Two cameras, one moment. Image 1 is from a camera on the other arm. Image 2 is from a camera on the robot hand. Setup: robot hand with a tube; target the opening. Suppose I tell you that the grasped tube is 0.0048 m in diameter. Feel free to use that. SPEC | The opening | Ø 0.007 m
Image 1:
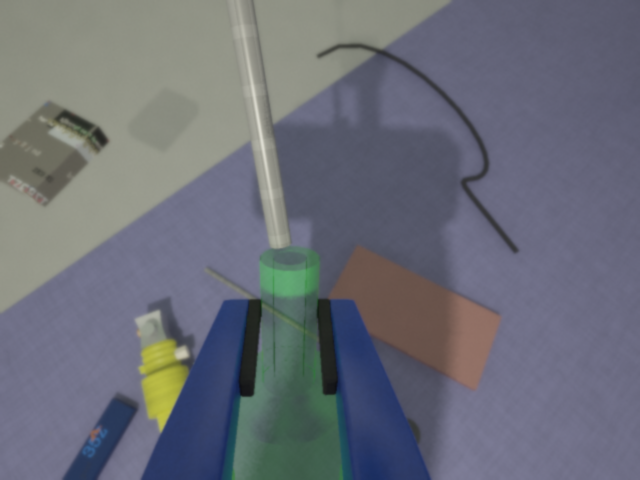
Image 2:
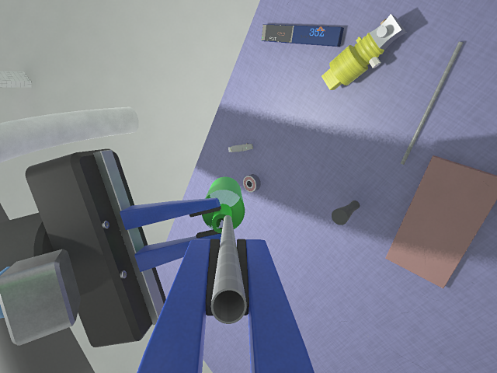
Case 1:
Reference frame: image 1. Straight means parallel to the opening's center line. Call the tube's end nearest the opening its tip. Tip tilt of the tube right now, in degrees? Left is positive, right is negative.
-9.0°
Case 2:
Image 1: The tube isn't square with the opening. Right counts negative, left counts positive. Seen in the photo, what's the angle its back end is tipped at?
9.0°
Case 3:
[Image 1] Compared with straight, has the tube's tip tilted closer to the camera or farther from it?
Closer to the camera.
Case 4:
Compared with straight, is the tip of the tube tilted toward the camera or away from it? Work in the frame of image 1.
The tip is tilted 3.3° toward the camera.
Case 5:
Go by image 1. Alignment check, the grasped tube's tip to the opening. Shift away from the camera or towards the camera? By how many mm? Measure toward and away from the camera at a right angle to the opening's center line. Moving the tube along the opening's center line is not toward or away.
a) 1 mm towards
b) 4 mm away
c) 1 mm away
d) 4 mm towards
d
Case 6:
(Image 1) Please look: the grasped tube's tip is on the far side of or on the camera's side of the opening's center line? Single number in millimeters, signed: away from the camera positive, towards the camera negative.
4
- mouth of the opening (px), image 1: [290, 257]
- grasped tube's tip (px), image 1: [280, 244]
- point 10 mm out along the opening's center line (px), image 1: [290, 210]
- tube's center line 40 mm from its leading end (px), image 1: [245, 34]
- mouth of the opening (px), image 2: [221, 223]
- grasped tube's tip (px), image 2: [227, 219]
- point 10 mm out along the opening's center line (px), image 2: [221, 228]
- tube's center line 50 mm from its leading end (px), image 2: [227, 228]
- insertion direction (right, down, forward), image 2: [-0.06, -0.14, 0.99]
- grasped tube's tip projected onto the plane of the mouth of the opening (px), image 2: [227, 218]
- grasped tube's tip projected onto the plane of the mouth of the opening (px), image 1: [280, 248]
